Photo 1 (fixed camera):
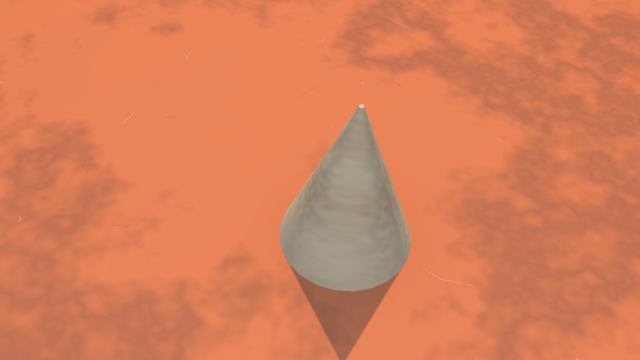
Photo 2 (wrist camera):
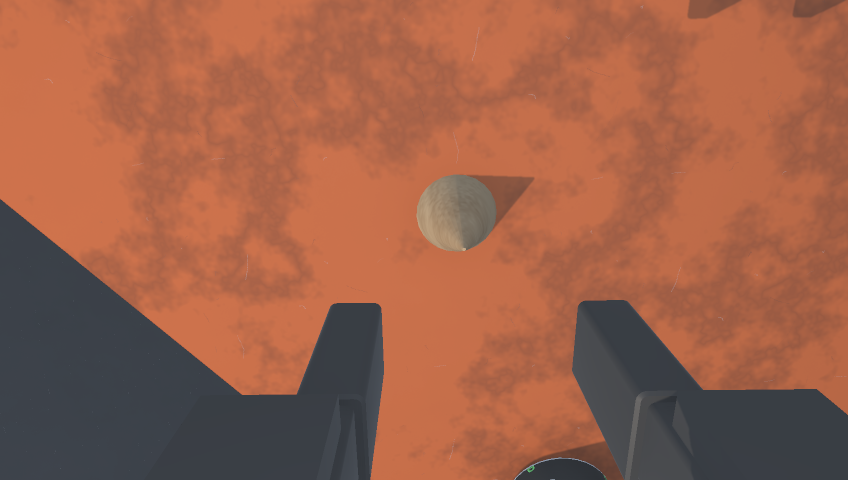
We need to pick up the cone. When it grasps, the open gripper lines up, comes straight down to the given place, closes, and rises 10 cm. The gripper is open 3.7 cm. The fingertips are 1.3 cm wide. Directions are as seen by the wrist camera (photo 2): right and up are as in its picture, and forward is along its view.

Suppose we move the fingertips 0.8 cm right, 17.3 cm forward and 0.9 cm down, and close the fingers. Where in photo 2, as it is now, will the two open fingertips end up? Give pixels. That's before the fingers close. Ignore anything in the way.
(424, 293) and (494, 292)

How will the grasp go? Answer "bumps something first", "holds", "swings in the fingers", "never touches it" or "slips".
never touches it

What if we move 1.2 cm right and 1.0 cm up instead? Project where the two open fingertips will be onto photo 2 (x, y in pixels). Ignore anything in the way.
(443, 286) and (634, 284)

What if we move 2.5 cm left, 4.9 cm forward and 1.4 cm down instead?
(308, 356) and (437, 355)

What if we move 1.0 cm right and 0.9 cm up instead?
(436, 294) and (627, 292)
